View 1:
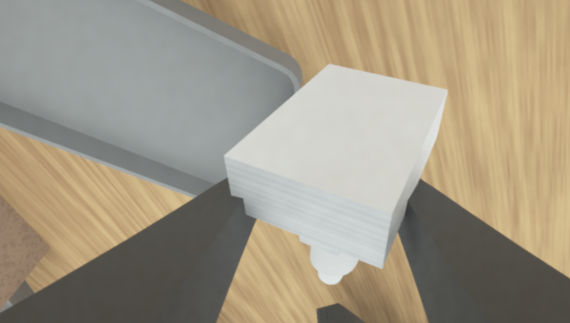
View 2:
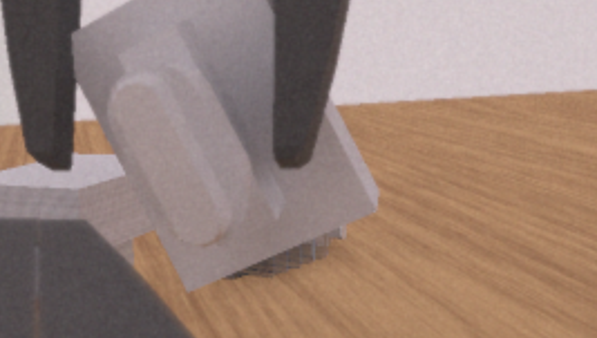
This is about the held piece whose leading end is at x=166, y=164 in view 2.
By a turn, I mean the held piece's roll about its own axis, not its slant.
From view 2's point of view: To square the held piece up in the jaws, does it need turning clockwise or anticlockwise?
clockwise

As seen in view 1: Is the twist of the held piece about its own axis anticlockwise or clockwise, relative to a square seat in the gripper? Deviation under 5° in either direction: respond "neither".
clockwise
